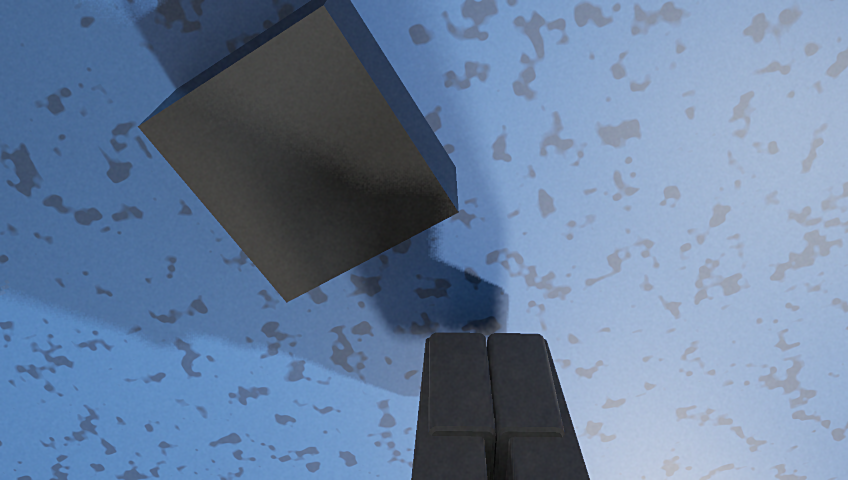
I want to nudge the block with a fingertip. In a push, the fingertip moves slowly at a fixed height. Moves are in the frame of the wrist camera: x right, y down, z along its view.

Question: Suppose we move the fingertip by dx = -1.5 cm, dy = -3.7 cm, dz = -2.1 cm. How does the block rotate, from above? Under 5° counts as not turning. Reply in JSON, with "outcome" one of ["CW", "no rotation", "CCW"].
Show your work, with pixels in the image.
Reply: The push goes from (483, 389) to (395, 179).
In the image, it goes mostly up.
The center of mass is at (311, 148).
The push's line passes right of the center of mass.
Pushing up, right of the center of mass, turns it counterclockwise.
Answer: {"outcome": "CCW"}

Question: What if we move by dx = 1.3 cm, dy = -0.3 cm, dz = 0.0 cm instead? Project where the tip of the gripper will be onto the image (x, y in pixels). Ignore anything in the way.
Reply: (552, 370)
